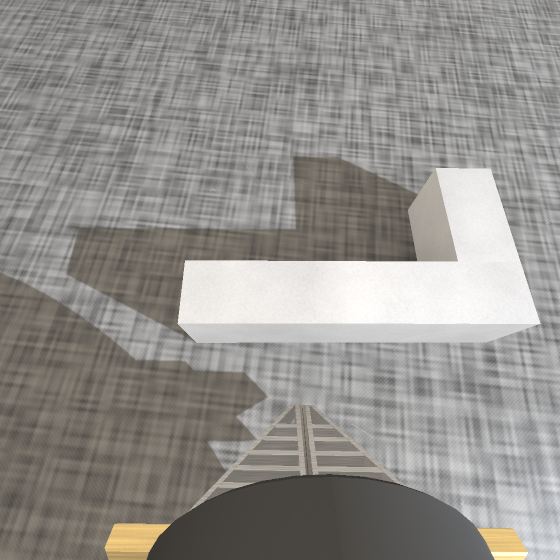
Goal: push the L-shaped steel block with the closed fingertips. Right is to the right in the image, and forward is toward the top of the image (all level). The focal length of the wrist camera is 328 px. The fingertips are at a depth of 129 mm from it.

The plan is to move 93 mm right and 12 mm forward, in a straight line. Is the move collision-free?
Yes

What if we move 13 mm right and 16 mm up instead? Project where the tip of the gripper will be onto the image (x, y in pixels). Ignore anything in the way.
(341, 411)

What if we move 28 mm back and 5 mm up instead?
(304, 499)

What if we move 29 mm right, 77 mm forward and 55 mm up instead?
(397, 158)

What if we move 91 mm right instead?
(528, 412)

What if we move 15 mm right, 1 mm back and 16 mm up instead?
(347, 413)
